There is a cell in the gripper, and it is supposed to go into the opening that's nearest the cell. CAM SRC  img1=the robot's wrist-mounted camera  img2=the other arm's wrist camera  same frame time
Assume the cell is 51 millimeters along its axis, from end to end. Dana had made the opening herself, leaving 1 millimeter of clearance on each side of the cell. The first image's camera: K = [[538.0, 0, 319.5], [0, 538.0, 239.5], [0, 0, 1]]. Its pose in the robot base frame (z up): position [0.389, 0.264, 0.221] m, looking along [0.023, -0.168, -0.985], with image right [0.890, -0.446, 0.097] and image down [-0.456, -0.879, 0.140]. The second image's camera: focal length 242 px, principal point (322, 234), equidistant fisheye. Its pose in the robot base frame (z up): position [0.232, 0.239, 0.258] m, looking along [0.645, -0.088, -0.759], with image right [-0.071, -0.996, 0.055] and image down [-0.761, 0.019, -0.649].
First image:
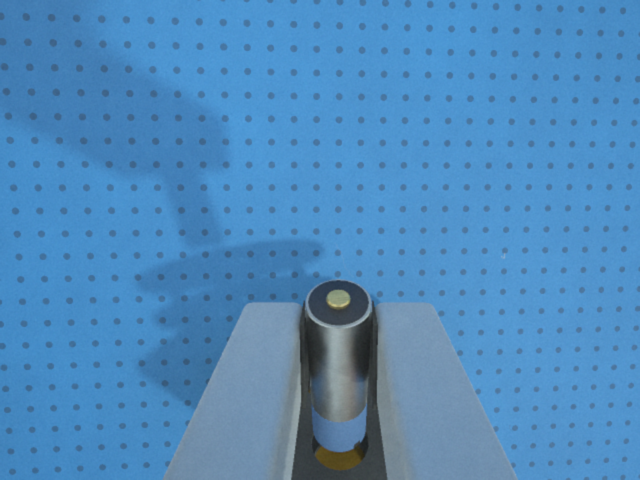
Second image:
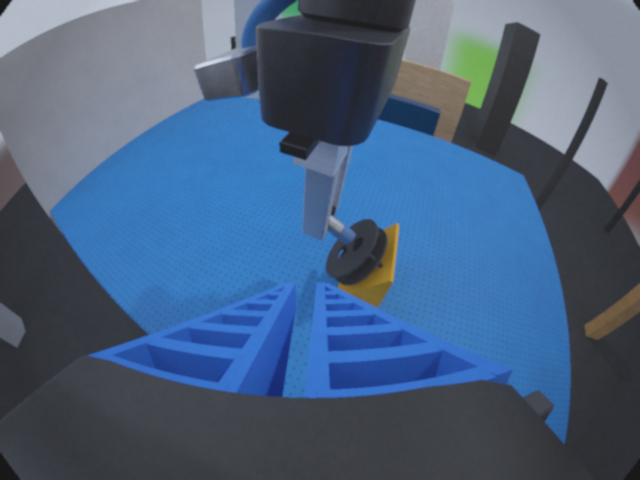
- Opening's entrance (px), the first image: (339, 441)
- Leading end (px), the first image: (339, 427)
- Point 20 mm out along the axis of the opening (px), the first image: (339, 407)
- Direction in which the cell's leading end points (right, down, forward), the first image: [0.03, 0.76, 0.65]
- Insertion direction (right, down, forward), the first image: [0.03, 0.70, 0.71]
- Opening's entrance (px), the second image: (356, 244)
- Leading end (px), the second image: (350, 238)
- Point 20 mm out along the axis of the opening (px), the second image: (342, 231)
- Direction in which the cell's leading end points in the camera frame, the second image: [0.78, 0.56, 0.27]
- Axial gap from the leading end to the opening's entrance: 8.9 mm
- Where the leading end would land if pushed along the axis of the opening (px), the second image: (357, 244)
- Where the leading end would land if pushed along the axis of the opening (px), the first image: (339, 442)
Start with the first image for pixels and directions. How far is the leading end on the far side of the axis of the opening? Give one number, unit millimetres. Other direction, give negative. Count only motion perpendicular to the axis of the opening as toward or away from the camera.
-0.2
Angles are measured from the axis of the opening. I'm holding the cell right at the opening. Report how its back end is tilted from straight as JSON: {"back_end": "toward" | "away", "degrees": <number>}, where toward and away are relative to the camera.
{"back_end": "away", "degrees": 5}
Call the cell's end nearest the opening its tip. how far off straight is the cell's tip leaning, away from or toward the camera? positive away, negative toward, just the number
-5°
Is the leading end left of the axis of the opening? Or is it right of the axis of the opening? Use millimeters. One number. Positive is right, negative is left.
-0.2
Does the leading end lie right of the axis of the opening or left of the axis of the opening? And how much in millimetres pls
Left, 0.2 mm
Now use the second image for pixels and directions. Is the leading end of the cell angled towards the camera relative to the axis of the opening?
Yes
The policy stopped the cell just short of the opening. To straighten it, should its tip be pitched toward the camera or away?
Its tip should be pitched away from the camera.
